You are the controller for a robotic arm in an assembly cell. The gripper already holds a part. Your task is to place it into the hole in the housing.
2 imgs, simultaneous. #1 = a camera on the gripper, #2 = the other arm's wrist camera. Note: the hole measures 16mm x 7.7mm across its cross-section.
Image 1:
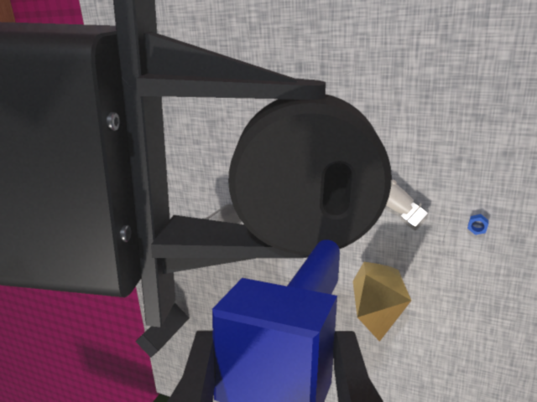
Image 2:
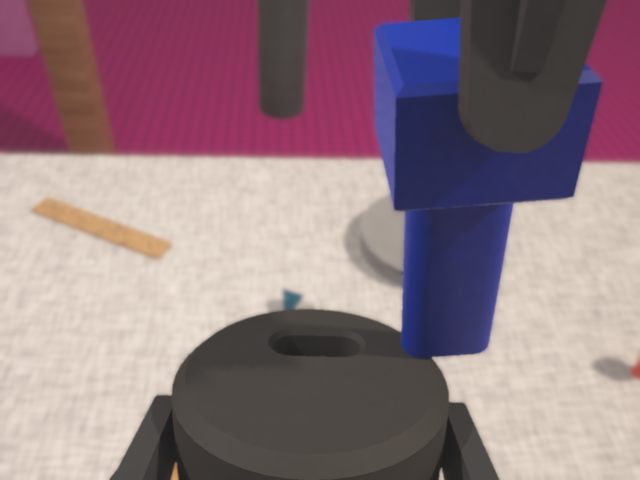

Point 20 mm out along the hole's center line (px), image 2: (320,239)
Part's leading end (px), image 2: (444,341)
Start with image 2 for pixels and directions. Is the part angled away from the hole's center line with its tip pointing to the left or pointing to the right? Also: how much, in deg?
Right, 3.1°
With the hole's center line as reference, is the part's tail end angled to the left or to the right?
Left
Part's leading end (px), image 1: (327,264)
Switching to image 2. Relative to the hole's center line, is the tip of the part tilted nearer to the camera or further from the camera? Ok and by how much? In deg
Further, 18.4°
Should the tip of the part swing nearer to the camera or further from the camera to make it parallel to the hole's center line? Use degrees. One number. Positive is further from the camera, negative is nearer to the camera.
-18.4
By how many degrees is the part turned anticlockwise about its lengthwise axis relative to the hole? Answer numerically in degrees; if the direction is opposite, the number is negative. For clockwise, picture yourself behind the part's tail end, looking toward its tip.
1.5
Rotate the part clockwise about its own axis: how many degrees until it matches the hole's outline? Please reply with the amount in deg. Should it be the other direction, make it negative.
1.5
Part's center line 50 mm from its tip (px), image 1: (267,361)
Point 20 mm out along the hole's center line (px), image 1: (344,222)
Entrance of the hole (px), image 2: (317,342)
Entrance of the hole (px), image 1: (337,191)
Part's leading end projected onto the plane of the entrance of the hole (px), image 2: (443,349)
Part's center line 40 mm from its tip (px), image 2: (464,143)
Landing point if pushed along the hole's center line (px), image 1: (326,261)
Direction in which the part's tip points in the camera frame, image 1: [0.35, -0.28, 0.89]
